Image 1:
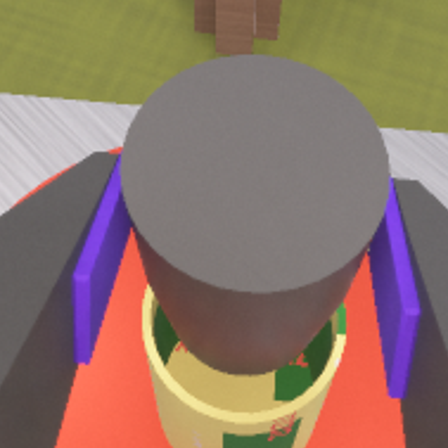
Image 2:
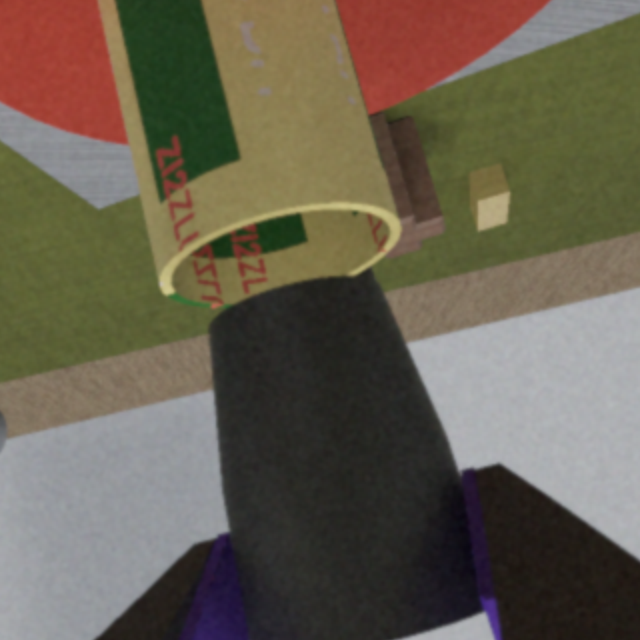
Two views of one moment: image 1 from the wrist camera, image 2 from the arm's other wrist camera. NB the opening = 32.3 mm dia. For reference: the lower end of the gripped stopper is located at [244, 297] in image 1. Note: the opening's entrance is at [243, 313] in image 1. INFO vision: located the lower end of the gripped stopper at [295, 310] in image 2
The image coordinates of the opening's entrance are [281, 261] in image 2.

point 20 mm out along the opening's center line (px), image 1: [247, 268]
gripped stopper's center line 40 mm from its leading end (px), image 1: [253, 180]
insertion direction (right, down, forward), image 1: [0.01, 0.61, 0.79]
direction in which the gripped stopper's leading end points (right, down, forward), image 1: [0.01, 0.62, 0.79]
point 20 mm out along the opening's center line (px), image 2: [315, 394]
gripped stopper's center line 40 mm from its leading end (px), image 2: [367, 594]
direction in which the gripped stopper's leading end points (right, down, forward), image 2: [-0.24, -0.95, 0.21]
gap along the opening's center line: 7.7 mm
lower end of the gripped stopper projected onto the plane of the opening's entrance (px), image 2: [282, 261]
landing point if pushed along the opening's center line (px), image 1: [242, 314]
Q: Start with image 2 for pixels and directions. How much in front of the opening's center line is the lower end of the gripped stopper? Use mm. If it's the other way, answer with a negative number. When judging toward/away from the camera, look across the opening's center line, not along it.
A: 0.1
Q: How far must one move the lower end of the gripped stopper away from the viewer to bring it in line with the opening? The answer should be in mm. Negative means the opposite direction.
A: 0.1
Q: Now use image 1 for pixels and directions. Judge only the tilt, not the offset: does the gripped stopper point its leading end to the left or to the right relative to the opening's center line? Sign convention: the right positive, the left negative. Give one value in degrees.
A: 0
